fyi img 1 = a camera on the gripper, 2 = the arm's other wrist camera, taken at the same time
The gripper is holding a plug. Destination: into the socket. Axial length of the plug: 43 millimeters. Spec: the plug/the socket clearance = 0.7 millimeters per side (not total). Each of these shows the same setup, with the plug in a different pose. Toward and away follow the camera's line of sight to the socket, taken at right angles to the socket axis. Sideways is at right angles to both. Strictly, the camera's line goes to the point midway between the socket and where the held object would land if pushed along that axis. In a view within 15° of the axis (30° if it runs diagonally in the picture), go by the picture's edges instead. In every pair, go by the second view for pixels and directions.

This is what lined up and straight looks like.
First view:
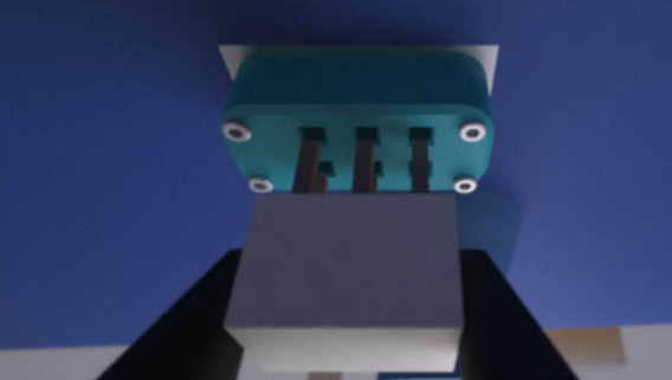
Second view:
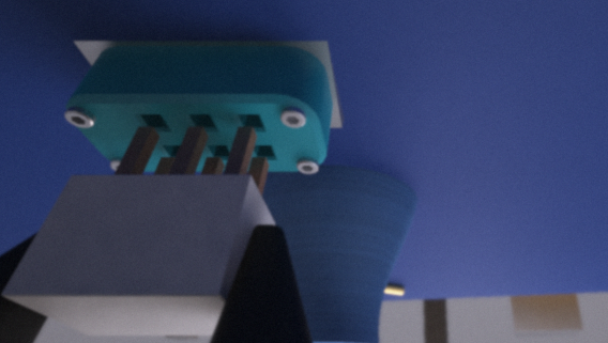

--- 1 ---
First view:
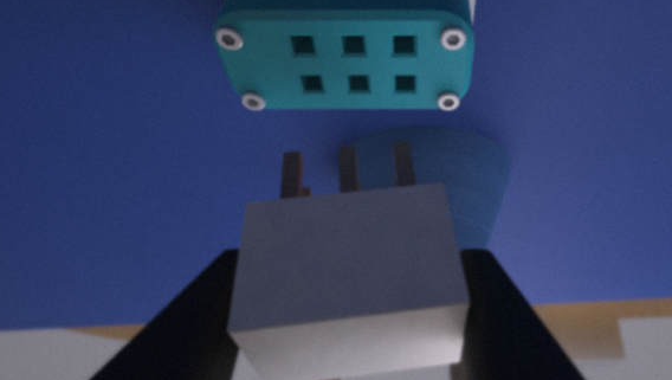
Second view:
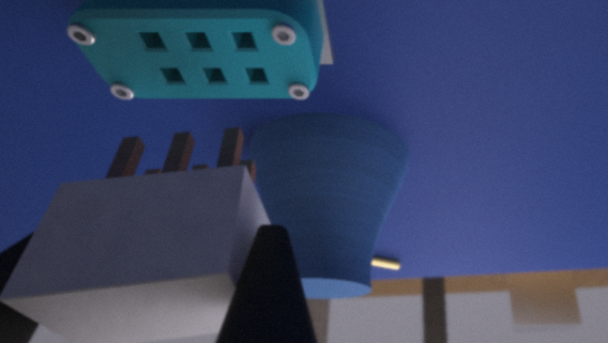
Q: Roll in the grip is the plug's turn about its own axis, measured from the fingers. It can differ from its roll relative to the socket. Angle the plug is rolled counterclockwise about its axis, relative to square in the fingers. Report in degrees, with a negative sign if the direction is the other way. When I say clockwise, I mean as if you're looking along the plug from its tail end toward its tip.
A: 0

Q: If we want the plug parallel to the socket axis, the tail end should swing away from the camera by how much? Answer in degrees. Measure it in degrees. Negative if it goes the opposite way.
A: 8

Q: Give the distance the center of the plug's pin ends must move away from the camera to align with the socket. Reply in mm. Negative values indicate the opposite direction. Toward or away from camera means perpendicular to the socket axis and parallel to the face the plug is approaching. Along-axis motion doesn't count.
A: -9

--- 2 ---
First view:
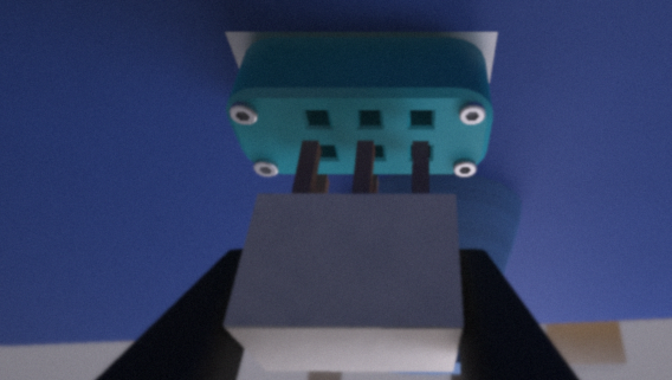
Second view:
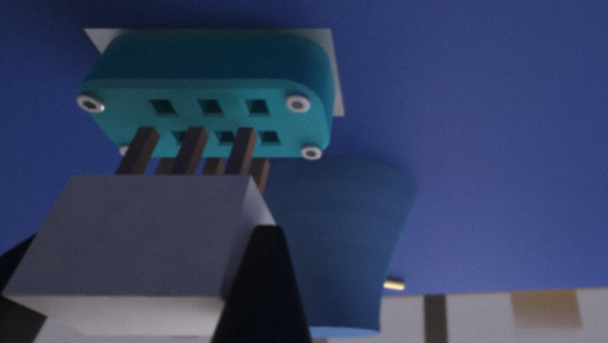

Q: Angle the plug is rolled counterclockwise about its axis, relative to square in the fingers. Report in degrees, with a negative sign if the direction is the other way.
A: 0

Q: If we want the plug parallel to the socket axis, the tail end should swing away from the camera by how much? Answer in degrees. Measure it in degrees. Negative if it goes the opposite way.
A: 0

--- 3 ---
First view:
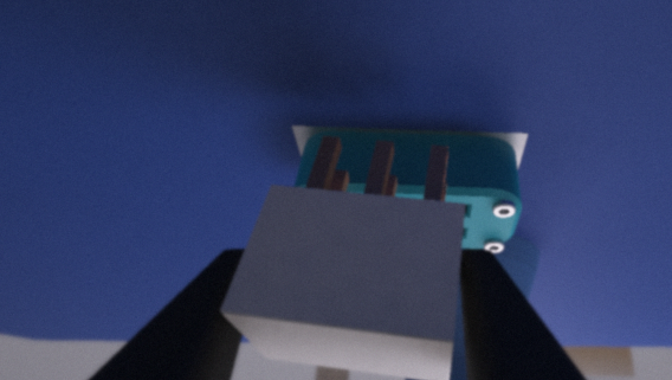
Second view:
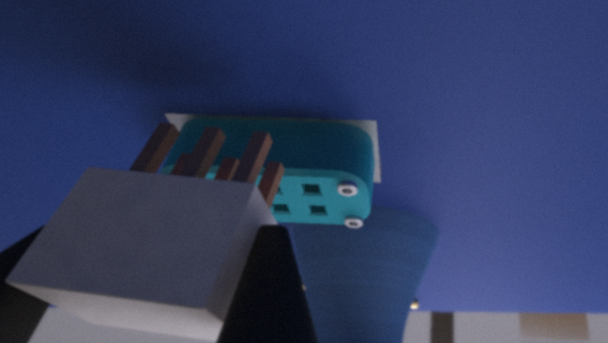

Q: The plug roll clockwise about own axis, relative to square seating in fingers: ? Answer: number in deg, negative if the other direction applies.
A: -2

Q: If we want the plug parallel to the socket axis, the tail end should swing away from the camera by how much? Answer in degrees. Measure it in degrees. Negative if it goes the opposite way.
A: -2

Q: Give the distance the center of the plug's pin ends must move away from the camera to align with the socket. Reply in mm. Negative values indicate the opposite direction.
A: 22

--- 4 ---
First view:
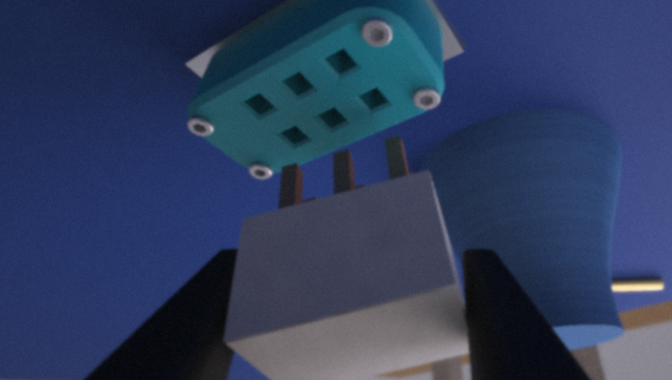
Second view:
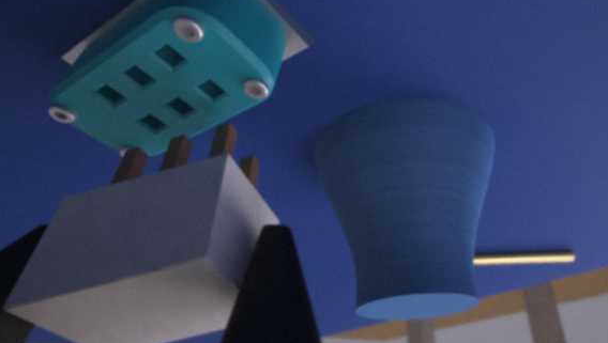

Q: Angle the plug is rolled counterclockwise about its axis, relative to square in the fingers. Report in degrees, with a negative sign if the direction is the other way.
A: 13

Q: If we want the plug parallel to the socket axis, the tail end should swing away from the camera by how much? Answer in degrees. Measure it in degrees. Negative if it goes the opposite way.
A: 10

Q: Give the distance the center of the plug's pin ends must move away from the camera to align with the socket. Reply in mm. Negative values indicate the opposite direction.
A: -5
